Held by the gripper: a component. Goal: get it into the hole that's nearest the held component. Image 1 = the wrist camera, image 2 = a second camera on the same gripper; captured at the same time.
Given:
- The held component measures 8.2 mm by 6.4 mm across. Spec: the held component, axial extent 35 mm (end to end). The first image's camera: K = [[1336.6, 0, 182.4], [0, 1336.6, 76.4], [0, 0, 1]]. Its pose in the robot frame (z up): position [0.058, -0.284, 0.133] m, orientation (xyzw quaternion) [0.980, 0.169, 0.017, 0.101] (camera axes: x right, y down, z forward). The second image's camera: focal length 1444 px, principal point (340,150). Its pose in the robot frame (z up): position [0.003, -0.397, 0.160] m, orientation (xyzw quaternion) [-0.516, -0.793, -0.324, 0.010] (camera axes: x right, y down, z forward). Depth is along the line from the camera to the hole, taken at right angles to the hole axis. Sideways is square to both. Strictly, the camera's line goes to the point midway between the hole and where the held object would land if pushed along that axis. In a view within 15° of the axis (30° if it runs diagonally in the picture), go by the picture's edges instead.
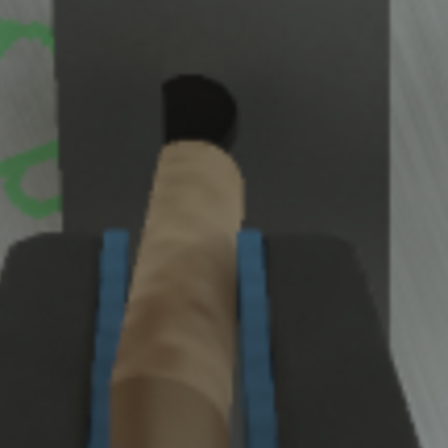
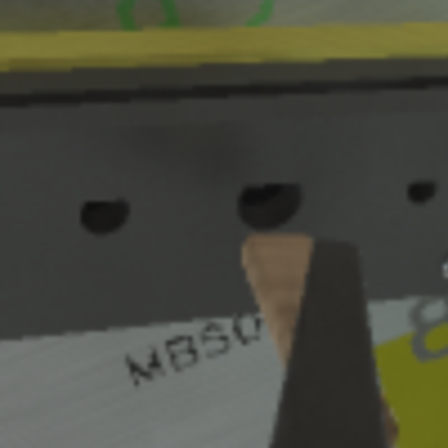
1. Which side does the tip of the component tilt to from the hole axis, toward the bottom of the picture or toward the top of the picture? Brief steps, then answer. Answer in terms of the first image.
Tip at (191,188)
30 mm back along its center line: (160,392)
If it were straight, that would be at (194,340)
The difference has a component of 54.5 px toward the bottom of the picture
At about 16.36 px/mm, that's 54.5 / 16.36 = 3.3 mm
Its tail end leans asin(3.3 / 30) = 6° that way, so its tip points toward the top of the picture
Answer: Up
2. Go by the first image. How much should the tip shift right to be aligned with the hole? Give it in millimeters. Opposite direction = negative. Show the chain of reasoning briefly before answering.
Tip at (191,188), hole at (190,121)
Gap along the axis ≈ 10.7 mm
Pushed straight in, it lands at (190,153)
Its miss has a component of 0.0 px left
Scale that way ≈ 11.58 px/mm
Offset = 0.0 / 11.58 = 0.0 mm
Answer: 0.0
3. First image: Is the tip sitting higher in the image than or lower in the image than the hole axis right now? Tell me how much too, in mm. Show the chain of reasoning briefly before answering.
Tip at (191,188), hole at (190,121)
Gap along the axis ≈ 10.7 mm
Pushed straight in, it lands at (190,153)
Its miss has a component of 31.6 px toward the bottom of the picture
Scale that way ≈ 11.22 px/mm
Offset = 31.6 / 11.22 = 2.8 mm
Answer: Lower, 2.8 mm
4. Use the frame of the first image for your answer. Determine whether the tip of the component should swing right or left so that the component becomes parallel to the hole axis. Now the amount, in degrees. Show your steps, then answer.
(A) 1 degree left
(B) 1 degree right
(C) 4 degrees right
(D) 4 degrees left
Tip at (191,188)
30 mm back along its center line: (160,392)
If it were straight, that would be at (194,340)
The difference has a component of 33.6 px left
At about 17.5 px/mm, that's 33.6 / 17.5 = 1.9 mm
Its tail end leans asin(1.9 / 30) = 4° that way, so its tip points right
Answer: D
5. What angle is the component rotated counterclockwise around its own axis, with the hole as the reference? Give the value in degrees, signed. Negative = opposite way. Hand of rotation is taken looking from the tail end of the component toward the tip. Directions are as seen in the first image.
-2
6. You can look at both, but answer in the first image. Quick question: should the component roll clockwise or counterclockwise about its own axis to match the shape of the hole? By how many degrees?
Counterclockwise, 2 degrees
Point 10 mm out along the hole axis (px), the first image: (191,151)
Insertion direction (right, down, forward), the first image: [0.00, -0.20, 0.98]
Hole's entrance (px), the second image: (270,201)
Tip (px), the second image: (276,251)
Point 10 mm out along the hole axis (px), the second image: (297,247)
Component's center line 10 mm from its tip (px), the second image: (296,298)
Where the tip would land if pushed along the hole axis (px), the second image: (248,202)
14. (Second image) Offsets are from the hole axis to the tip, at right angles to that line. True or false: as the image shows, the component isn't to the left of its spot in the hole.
False
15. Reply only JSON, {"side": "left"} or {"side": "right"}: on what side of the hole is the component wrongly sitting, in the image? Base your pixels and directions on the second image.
{"side": "left"}
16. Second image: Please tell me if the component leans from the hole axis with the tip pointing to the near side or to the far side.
Far side
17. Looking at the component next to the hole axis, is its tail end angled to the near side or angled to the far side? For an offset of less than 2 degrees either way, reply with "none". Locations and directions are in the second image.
Near side
